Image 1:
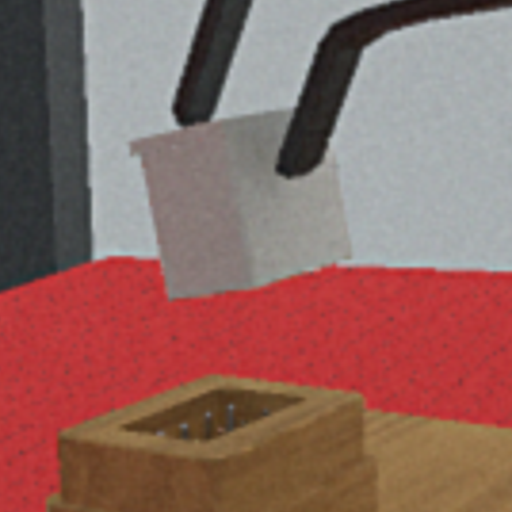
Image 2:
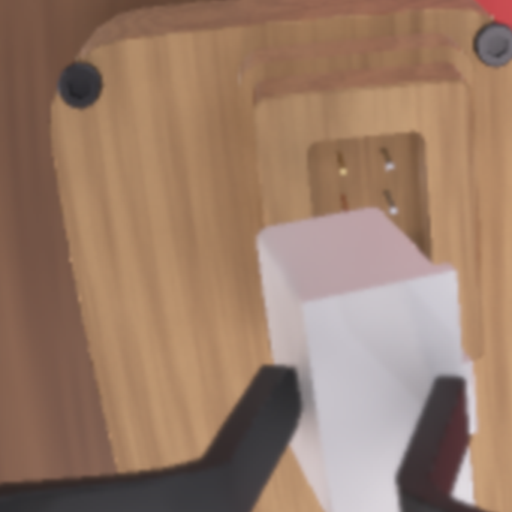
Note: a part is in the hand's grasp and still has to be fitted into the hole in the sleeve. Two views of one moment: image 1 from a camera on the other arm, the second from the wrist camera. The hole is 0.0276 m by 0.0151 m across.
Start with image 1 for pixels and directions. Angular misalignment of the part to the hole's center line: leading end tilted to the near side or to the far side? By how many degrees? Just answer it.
6° to the near side
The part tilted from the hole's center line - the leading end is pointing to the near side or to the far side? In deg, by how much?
6° to the near side
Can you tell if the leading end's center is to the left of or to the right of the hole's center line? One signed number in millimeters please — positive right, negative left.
7.2
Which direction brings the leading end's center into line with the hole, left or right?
left
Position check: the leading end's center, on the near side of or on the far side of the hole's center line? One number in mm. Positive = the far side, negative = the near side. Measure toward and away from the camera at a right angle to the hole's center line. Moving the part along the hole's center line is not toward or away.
-2.0
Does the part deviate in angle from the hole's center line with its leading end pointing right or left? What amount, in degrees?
9° right
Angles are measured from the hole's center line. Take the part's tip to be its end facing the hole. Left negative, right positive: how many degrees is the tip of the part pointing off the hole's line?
9°
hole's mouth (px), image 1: [213, 412]
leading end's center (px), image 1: [263, 279]
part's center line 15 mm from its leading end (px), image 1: [242, 171]
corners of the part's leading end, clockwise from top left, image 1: [164, 302], [270, 270], [357, 256], [255, 289]
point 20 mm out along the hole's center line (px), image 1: [210, 274]
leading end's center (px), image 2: [331, 328]
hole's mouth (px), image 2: [373, 239]
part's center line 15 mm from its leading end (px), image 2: [371, 387]
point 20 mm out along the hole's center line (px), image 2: [392, 304]
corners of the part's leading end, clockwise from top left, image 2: [255, 228], [382, 204], [401, 415], [286, 444]
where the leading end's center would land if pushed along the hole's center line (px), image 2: [320, 261]
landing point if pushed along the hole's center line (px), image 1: [265, 415]
